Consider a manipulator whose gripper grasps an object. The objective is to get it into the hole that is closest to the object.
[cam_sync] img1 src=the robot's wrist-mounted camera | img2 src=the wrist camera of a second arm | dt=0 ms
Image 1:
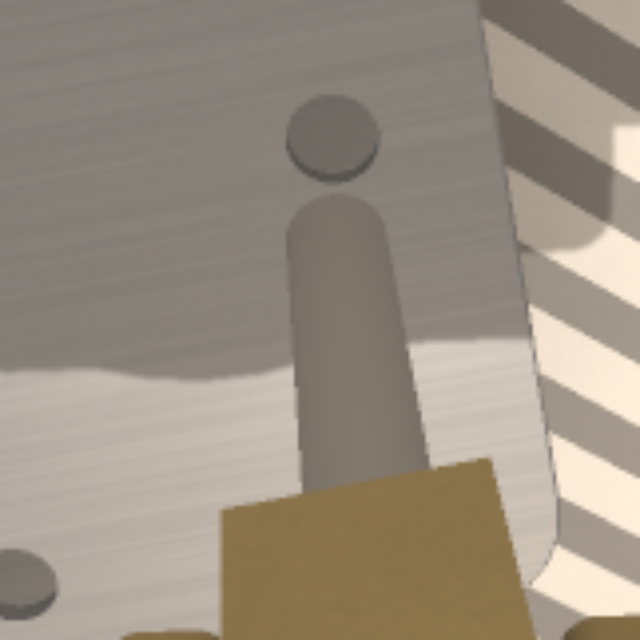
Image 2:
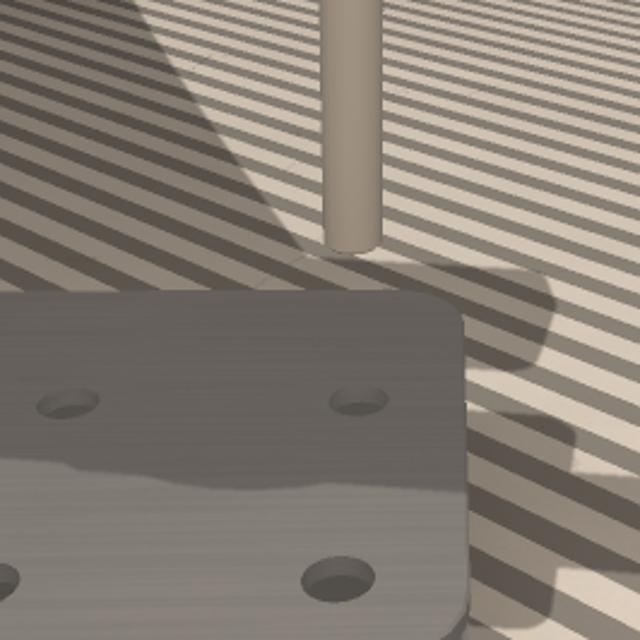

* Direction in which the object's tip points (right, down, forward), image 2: [-0.05, 0.89, 0.45]
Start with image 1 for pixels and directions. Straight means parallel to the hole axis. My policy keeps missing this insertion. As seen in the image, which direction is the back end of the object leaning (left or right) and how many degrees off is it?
Right, 2.0 degrees
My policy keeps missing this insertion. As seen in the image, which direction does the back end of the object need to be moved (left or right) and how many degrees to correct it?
Left, 2.0 degrees
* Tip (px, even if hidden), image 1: (336,238)
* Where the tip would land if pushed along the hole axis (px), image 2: (358,400)
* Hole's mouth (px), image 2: (358,400)
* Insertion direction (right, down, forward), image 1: [-0.10, -0.43, 0.90]
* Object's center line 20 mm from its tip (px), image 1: (351,359)
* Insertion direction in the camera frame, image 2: [-0.02, 0.91, 0.42]
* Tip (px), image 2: (352,243)
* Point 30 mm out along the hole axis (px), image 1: (337,270)
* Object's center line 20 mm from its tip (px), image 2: (351,96)
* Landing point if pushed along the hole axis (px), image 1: (332,140)
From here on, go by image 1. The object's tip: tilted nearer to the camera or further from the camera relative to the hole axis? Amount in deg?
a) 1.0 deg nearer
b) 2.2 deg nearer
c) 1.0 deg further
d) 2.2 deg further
b
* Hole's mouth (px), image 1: (332,139)
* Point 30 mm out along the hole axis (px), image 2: (351,194)
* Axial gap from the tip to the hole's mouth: 23.4 mm
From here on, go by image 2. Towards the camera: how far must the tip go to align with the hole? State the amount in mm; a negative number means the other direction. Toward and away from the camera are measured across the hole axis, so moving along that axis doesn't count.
-0.1
